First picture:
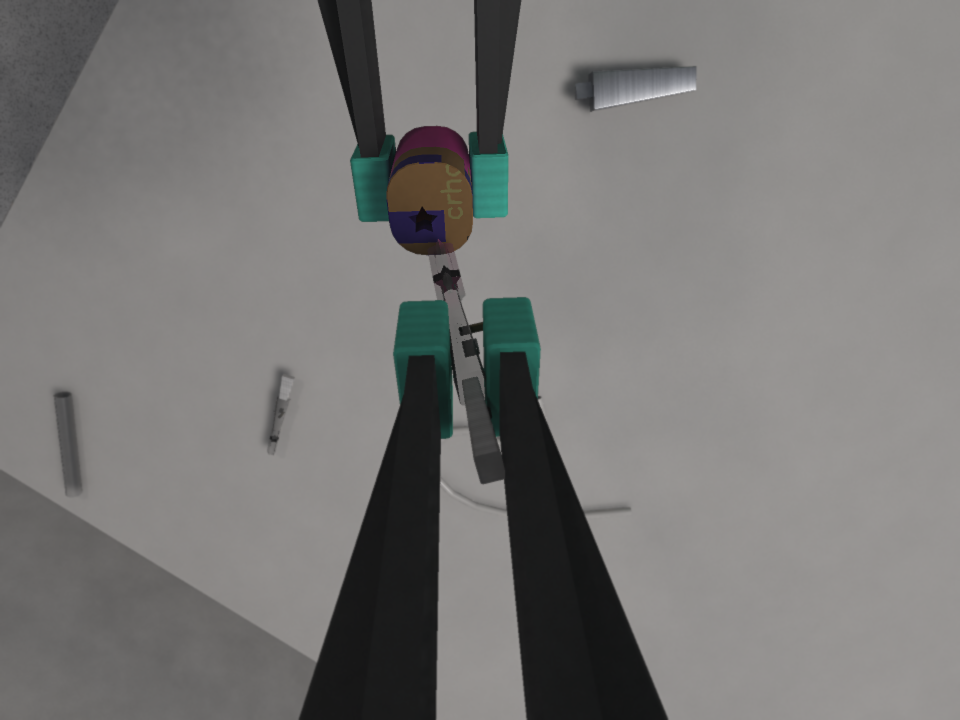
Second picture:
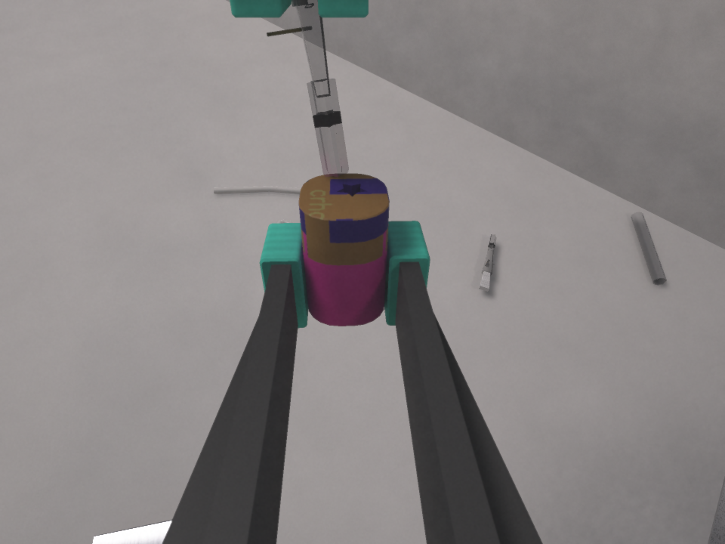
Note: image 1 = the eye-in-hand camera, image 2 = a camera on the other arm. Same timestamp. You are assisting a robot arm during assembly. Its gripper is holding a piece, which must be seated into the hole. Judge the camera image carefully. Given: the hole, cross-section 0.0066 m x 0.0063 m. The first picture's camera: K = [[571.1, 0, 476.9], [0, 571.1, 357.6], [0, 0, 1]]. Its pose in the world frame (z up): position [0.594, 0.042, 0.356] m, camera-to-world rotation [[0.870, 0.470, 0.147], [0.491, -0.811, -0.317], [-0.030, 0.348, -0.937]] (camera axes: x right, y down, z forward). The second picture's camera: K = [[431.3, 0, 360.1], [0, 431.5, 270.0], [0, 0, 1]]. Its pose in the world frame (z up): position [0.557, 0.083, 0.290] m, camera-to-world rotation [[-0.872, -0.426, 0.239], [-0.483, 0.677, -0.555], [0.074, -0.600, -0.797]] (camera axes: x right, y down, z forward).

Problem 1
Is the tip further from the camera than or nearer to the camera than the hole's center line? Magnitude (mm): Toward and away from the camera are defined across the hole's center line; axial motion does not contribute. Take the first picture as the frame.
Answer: 6 mm further
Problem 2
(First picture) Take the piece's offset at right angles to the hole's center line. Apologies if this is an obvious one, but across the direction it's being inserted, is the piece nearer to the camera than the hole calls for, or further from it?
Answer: further
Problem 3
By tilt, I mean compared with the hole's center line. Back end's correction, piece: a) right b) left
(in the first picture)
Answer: b
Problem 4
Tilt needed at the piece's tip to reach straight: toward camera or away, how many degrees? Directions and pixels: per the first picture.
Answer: Away, 7°
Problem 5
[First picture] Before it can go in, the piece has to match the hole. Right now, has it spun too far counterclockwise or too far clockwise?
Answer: counterclockwise
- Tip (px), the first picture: (440, 248)
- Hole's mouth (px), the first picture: (423, 220)
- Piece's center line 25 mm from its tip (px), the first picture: (456, 317)
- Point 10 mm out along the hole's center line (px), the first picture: (421, 240)
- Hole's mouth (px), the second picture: (351, 189)
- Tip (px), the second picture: (336, 174)
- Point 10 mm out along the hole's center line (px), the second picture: (351, 144)
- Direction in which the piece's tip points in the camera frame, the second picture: [0.13, 0.86, 0.48]
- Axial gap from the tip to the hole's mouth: 1 mm
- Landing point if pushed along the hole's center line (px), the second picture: (336, 176)
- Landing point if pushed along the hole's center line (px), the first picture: (440, 247)
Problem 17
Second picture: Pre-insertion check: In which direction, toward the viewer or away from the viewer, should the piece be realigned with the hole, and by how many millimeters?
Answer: Toward the viewer, 7 mm
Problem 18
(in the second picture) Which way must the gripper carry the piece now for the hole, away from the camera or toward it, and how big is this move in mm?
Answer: Toward the camera, 7 mm.
